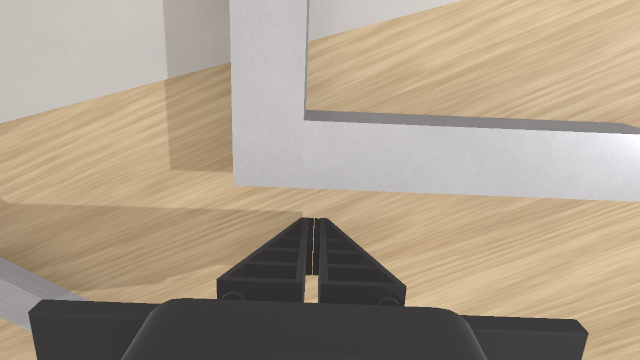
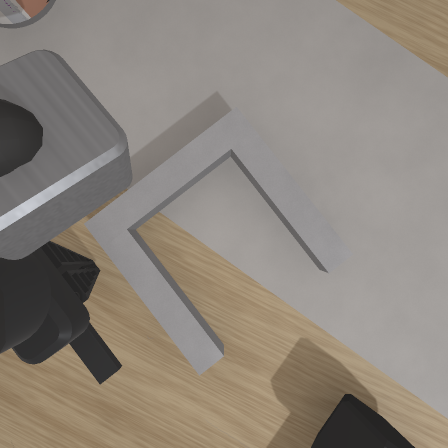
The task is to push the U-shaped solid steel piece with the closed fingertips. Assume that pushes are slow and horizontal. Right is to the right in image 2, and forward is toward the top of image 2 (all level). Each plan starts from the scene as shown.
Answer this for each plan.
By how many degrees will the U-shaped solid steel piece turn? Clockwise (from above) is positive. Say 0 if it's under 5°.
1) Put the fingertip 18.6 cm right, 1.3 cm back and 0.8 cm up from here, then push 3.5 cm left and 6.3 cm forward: -22
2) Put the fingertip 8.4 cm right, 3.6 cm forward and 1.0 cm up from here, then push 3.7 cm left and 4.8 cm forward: 0
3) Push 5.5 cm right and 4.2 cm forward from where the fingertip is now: 10
